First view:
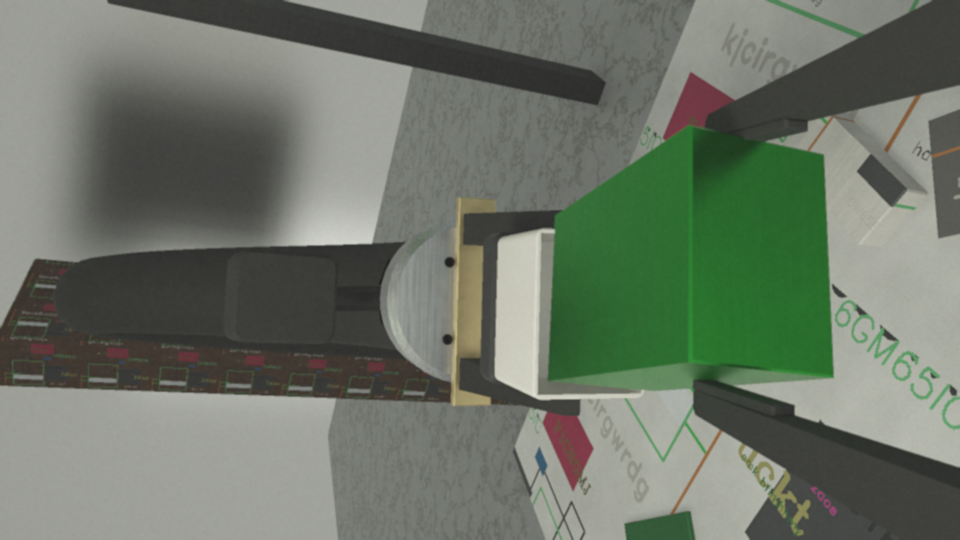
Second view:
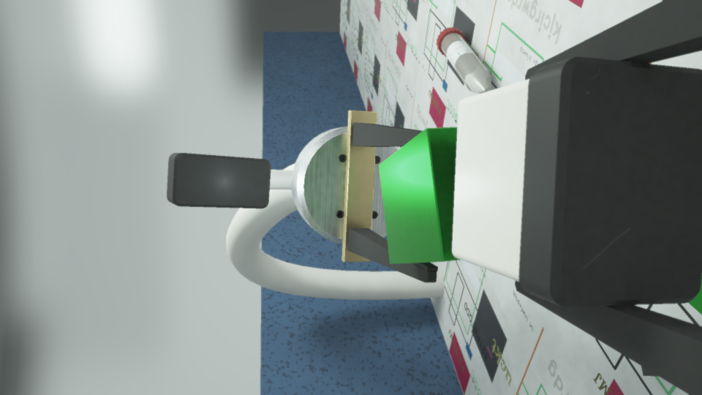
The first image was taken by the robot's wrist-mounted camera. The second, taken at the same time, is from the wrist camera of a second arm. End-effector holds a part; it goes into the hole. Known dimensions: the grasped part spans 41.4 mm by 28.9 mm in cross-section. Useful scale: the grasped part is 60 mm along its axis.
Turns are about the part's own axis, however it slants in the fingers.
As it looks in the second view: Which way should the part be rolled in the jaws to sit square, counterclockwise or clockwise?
clockwise

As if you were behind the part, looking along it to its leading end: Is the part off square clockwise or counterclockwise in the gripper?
clockwise

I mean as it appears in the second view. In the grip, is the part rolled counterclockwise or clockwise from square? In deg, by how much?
counterclockwise, 6 degrees
